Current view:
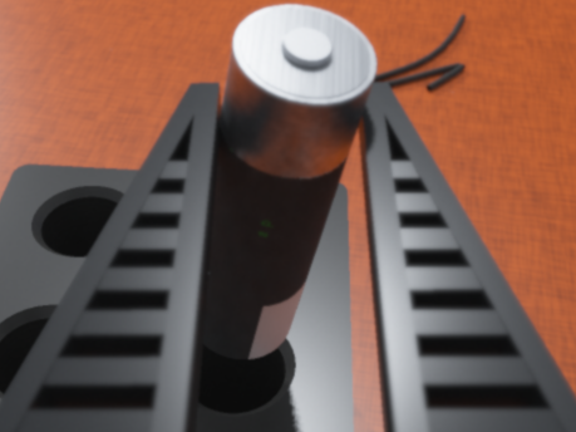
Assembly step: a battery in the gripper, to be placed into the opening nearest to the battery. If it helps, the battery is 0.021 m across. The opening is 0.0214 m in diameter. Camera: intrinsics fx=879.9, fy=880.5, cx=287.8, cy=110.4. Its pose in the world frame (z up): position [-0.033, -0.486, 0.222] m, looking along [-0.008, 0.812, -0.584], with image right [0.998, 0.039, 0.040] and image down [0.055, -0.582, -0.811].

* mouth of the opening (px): (234, 362)
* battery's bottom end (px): (239, 312)
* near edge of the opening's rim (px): (233, 407)
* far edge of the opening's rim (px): (234, 322)
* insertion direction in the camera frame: [-0.04, 0.81, 0.58]
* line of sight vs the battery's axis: 32 deg
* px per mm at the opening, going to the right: 4.9
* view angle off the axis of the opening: 38 deg
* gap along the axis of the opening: 13 mm
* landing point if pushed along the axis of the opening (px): (239, 356)
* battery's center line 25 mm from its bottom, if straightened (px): (241, 218)

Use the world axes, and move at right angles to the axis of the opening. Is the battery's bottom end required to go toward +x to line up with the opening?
no

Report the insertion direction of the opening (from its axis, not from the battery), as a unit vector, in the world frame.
[0.00, 0.00, -1.00]

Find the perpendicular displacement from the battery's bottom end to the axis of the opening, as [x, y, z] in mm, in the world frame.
[-0.9, -1.8, 0.0]

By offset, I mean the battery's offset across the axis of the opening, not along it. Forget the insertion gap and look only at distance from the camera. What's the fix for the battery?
Move it toward the camera.

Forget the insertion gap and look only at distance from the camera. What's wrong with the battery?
Too far from the camera.

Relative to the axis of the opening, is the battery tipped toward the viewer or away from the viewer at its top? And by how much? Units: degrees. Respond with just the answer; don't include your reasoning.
10 deg toward

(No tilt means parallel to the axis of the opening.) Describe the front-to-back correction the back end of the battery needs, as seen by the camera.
Leaning away from the camera

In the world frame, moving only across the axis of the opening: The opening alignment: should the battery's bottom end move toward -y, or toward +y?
-y
